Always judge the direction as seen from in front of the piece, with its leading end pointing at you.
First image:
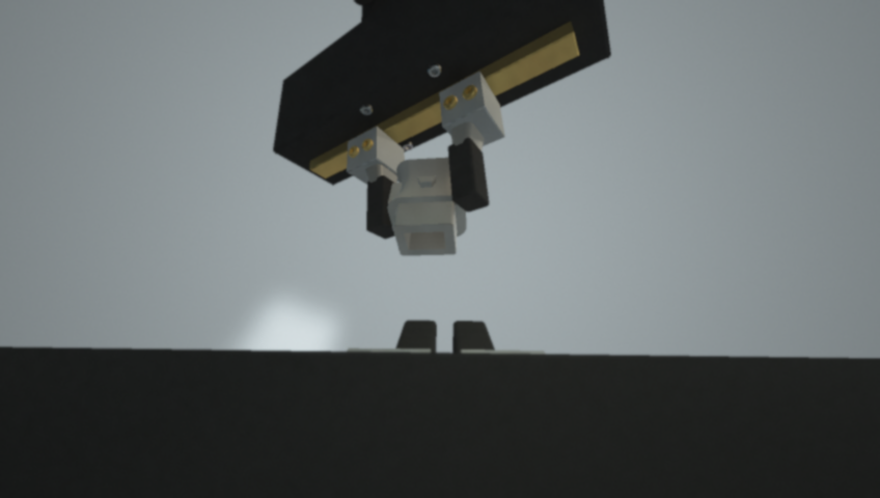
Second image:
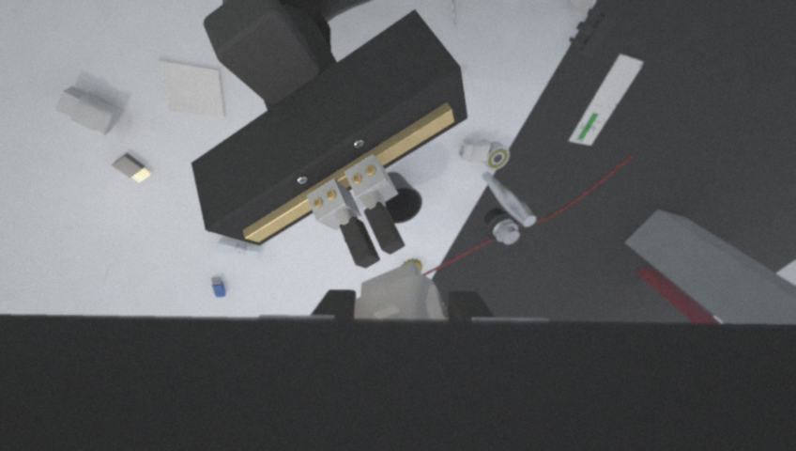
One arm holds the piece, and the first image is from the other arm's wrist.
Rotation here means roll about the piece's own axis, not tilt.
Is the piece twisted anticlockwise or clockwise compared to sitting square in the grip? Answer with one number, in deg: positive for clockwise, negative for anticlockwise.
25
